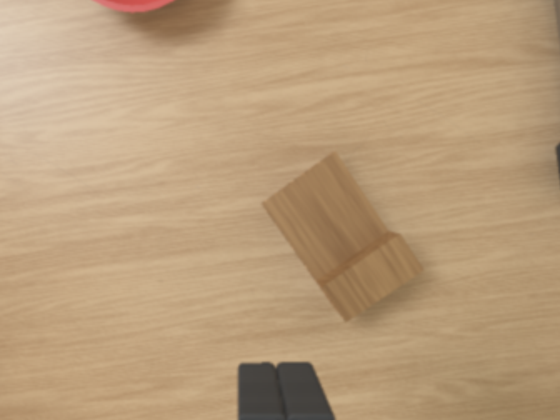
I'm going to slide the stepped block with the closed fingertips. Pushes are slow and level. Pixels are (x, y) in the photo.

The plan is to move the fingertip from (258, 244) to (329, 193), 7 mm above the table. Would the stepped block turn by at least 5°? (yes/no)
yes
